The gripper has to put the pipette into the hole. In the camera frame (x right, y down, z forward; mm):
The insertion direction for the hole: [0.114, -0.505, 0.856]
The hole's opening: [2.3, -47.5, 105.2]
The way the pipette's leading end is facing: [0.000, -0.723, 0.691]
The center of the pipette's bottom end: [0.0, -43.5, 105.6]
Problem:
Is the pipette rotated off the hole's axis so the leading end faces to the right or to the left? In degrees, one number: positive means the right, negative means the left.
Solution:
-6.3

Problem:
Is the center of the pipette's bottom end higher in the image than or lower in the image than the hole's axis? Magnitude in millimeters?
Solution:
4 mm lower

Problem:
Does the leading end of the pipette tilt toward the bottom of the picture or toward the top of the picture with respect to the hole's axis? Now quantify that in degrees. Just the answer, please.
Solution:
15.7 deg up

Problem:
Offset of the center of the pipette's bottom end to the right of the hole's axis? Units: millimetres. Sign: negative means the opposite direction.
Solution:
-2
